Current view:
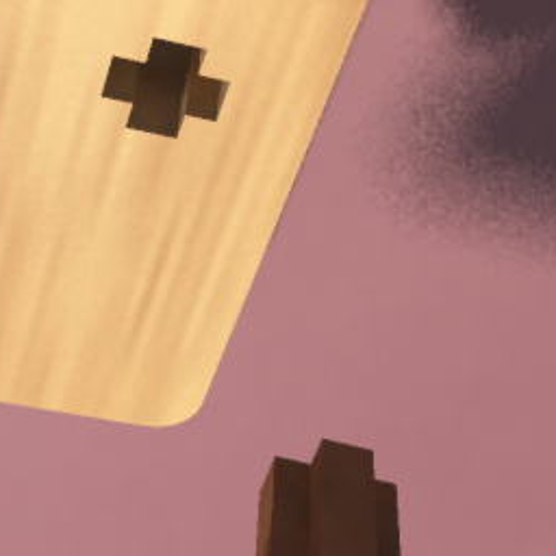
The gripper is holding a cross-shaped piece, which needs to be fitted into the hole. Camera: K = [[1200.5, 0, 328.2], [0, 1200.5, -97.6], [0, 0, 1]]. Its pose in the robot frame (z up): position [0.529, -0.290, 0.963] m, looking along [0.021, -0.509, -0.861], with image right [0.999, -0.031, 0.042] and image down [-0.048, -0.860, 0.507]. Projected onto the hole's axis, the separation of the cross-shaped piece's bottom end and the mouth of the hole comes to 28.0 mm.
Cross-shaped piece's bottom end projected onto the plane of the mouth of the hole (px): (316, 239)
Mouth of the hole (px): (165, 89)
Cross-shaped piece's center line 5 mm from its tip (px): (327, 536)
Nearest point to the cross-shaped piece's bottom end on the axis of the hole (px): (137, 324)
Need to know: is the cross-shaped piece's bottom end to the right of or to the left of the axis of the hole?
Right
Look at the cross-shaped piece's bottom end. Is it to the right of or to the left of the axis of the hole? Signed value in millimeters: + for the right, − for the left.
15.7
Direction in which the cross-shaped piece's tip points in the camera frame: [0.00, -0.41, 0.91]
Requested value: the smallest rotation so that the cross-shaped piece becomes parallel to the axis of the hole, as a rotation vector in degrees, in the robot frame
[6, 2, 0]
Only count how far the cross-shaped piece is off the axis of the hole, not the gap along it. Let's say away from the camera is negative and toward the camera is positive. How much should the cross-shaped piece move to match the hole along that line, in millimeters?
+20.0 mm
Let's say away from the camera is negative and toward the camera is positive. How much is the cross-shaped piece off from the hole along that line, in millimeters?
-20.0 mm
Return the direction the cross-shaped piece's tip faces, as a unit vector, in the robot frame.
[0.04, -0.11, -0.99]
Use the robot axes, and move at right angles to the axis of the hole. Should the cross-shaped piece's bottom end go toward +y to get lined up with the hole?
Yes
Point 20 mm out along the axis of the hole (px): (147, 245)
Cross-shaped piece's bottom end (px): (327, 484)
